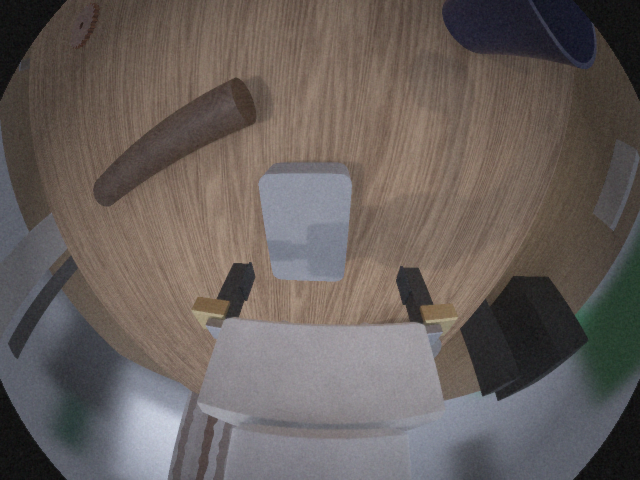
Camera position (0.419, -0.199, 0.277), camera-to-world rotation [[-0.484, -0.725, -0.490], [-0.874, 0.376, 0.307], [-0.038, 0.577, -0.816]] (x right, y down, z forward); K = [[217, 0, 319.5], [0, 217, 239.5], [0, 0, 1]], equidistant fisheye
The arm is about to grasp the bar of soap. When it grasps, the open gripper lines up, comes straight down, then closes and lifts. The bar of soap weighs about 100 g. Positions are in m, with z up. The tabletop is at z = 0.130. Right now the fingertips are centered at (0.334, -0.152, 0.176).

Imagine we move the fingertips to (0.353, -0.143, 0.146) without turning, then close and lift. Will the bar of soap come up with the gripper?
Yes
